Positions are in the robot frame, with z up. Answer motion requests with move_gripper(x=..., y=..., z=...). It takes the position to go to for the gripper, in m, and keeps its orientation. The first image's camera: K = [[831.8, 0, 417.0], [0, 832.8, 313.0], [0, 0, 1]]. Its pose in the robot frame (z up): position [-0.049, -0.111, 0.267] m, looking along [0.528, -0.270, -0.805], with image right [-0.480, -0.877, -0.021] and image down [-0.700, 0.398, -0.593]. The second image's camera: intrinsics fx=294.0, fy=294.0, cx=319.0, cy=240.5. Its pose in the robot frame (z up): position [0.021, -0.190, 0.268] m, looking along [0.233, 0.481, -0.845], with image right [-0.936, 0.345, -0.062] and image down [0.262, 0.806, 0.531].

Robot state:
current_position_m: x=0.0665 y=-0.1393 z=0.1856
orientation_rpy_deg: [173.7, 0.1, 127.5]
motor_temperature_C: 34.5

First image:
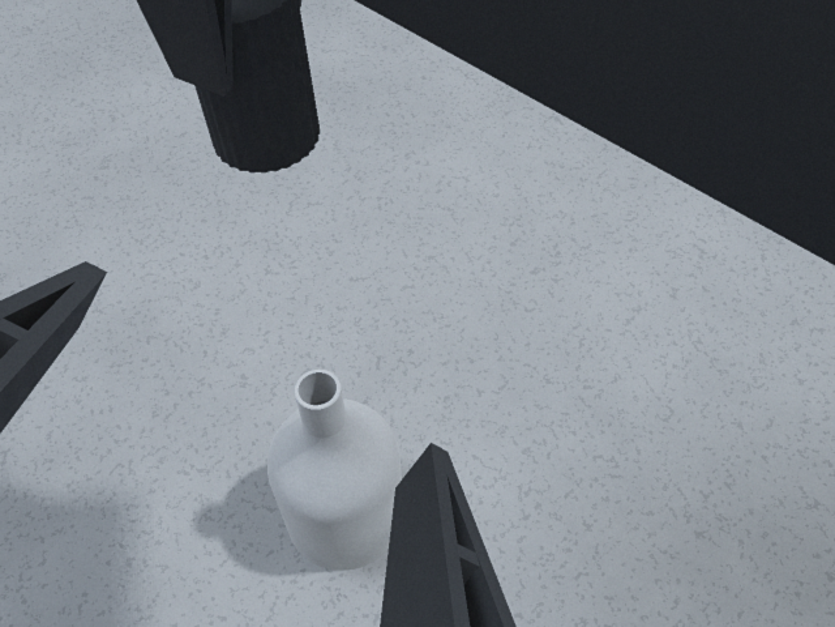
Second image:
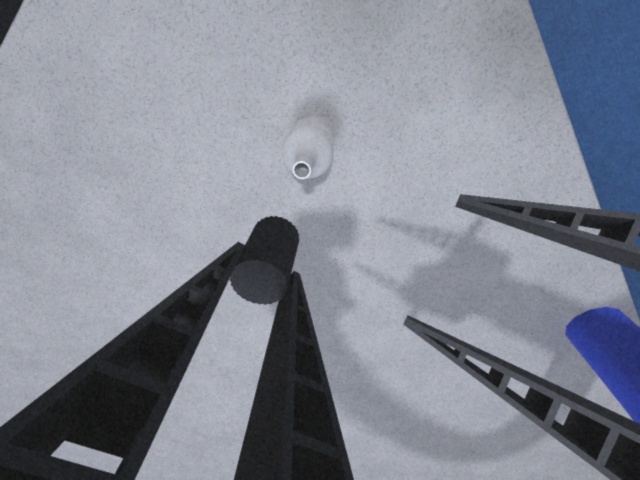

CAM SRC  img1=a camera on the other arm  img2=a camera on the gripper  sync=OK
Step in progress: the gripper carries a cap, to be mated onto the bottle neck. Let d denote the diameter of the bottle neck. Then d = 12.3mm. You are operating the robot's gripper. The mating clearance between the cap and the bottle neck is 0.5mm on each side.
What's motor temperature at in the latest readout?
34.5 C
